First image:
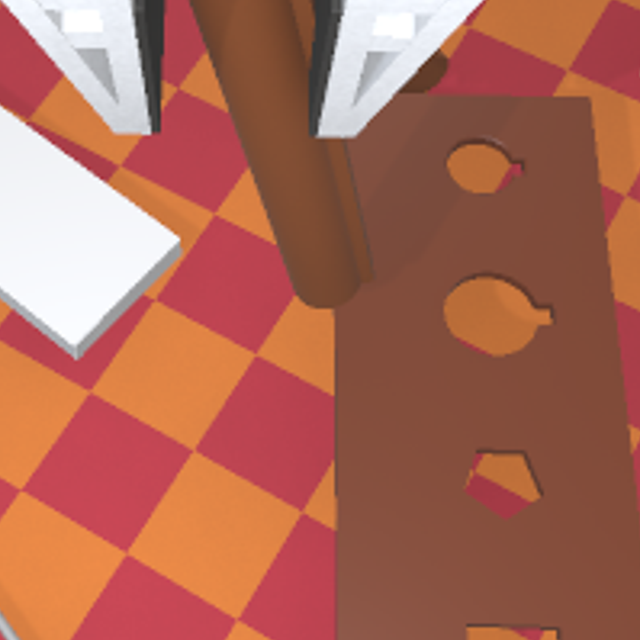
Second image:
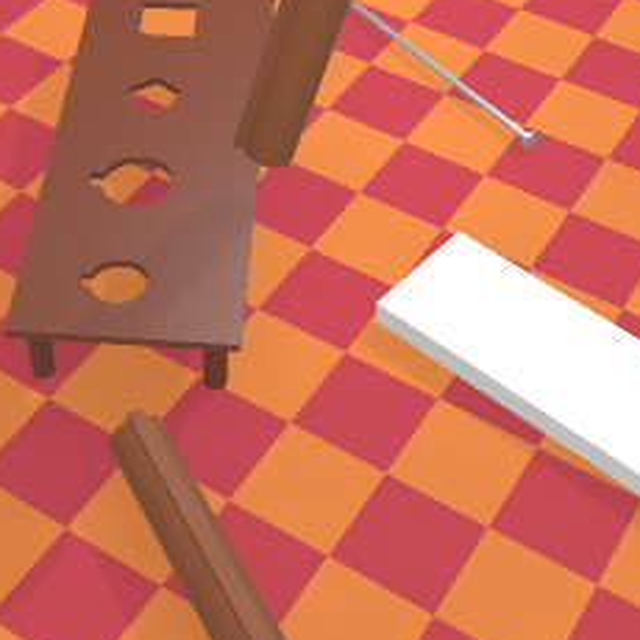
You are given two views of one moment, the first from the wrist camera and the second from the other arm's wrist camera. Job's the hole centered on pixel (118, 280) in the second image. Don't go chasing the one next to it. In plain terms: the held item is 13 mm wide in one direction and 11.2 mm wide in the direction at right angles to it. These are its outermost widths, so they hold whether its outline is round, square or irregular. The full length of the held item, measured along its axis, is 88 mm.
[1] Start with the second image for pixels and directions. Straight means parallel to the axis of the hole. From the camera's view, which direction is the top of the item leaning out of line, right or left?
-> Right
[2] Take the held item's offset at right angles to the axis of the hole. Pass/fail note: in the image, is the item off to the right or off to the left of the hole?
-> Off to the right
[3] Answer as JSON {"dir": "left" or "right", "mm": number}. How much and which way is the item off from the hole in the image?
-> {"dir": "right", "mm": 31.6}
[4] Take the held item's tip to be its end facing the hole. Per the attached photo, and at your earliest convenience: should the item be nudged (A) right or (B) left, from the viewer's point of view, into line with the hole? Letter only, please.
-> B
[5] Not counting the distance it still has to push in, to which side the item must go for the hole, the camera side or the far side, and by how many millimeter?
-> To the camera side, 26.8 mm.
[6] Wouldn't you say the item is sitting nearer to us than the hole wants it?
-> No
